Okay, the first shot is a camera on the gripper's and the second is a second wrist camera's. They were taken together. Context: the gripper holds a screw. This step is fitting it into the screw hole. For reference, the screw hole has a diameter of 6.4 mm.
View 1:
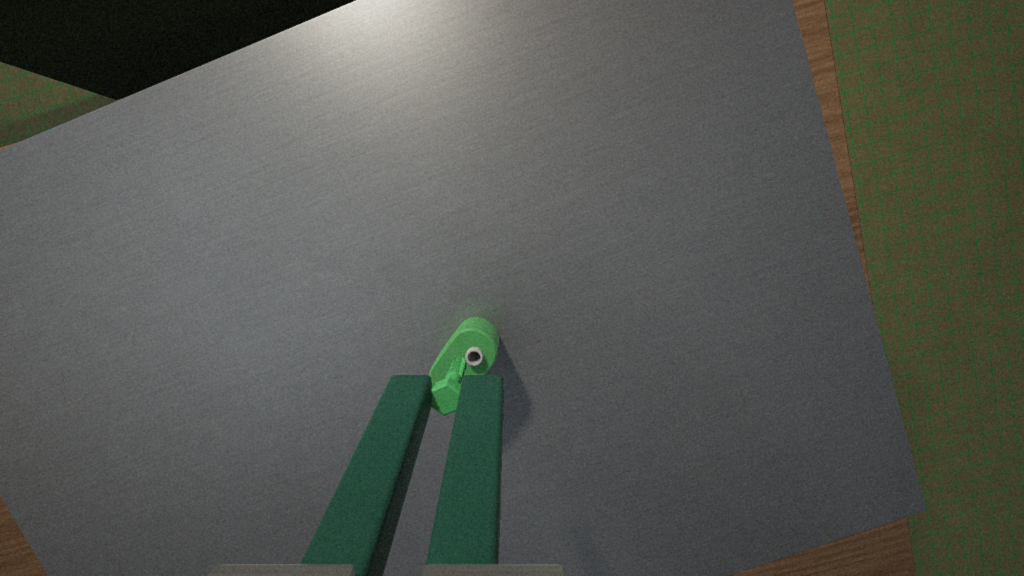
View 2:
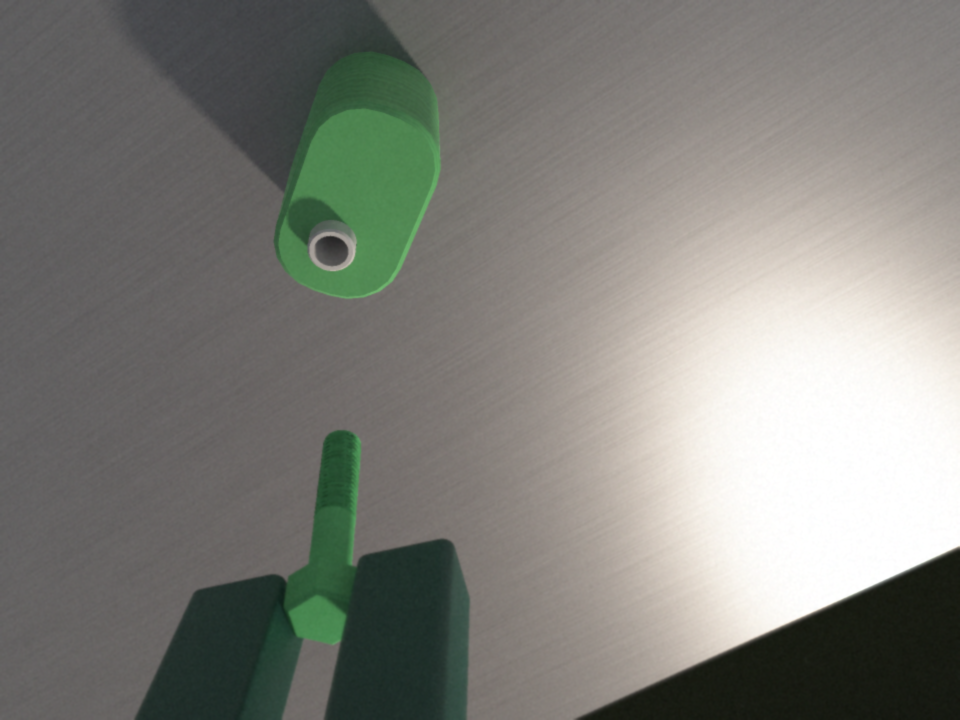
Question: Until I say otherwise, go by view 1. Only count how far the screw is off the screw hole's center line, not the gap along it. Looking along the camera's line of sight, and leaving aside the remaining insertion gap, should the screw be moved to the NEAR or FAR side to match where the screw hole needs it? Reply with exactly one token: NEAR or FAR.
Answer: FAR

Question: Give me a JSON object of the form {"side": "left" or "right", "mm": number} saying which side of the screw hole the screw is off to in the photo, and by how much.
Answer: {"side": "left", "mm": 5}

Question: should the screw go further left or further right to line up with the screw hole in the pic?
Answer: further right
